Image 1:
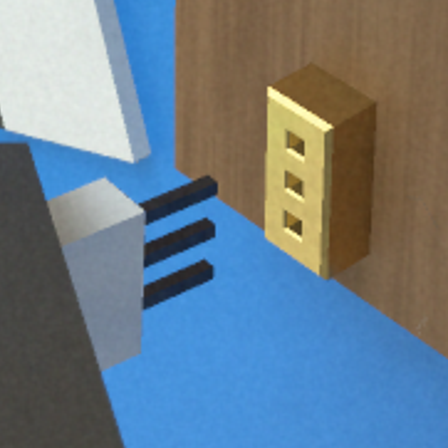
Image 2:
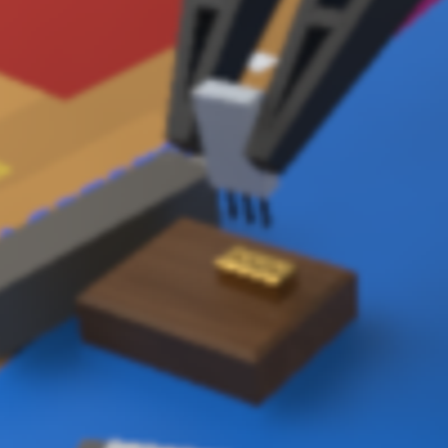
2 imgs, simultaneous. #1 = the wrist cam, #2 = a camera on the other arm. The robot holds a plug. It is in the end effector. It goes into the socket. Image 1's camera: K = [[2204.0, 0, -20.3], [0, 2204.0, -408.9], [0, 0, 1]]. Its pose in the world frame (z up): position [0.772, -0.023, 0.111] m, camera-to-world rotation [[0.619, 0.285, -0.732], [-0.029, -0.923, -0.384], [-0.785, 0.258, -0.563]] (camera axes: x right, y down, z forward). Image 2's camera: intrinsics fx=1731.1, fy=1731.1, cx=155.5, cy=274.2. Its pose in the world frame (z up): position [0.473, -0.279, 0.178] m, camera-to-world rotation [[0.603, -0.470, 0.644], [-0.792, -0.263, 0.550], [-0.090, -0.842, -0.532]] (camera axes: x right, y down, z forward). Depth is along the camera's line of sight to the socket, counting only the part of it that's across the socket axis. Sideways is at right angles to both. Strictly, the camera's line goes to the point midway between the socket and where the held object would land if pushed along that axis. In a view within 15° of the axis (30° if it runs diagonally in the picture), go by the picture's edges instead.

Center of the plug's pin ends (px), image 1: (210, 227)
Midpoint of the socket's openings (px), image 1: (293, 185)
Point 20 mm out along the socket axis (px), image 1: (82, 309)
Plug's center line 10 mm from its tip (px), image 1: (94, 277)
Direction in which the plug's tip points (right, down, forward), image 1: [0.84, -0.19, 0.51]
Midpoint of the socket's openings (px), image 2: (256, 262)
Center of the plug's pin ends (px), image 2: (250, 221)
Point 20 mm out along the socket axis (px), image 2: (249, 163)
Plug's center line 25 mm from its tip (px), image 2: (229, 98)
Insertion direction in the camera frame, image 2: [0.09, 0.84, 0.53]
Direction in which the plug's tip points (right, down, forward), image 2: [0.18, 0.81, 0.56]
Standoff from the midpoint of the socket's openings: 8 mm
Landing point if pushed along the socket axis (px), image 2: (253, 261)
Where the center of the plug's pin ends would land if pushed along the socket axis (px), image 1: (294, 178)

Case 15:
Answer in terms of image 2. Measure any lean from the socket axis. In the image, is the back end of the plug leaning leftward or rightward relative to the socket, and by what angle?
Leftward, 5°

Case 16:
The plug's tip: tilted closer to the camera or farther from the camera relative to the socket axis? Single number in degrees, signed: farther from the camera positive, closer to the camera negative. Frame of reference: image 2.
3

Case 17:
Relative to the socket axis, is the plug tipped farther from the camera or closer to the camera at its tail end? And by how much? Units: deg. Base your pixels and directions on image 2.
Closer, 3 deg

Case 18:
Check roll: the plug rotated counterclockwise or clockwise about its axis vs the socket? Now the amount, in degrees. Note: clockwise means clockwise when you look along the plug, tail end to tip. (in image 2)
Counterclockwise, 1 deg

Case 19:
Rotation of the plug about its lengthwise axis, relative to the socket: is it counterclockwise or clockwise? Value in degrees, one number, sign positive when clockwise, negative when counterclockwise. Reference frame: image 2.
-1
